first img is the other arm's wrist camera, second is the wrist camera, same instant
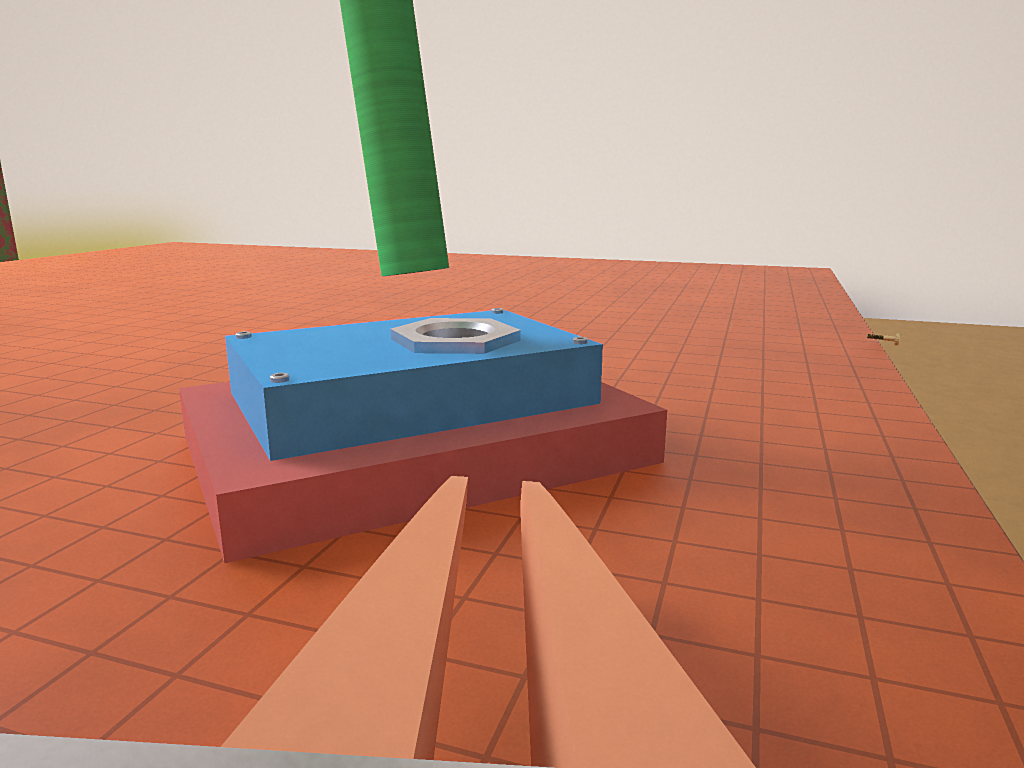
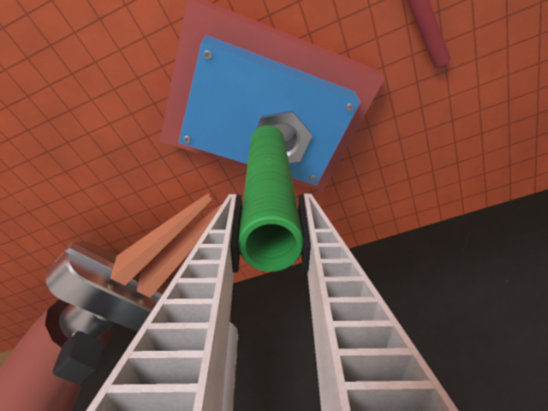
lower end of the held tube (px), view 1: [415, 272]
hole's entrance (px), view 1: [455, 329]
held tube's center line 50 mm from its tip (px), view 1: [393, 118]
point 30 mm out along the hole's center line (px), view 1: [453, 241]
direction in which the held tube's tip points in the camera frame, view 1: [0.12, 0.98, 0.15]
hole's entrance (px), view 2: [281, 140]
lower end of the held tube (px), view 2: [267, 142]
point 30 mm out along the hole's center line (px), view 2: [282, 161]
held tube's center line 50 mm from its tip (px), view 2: [268, 169]
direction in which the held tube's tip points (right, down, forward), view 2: [-0.03, -0.45, 0.89]
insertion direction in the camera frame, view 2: [-0.01, -0.60, 0.80]
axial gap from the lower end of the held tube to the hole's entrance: 19.8 mm
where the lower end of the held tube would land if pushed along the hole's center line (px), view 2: [267, 129]
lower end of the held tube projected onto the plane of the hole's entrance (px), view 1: [417, 330]
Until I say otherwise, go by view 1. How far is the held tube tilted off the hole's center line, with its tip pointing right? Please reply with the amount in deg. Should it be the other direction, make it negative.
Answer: 6
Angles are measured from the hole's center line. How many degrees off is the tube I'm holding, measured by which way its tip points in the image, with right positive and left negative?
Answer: 6°
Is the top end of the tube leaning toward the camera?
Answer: No
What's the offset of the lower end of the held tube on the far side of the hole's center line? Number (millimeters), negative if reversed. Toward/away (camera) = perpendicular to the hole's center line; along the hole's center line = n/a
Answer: -0.2
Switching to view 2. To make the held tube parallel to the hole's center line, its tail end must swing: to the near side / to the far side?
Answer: far side
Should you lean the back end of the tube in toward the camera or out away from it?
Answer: away
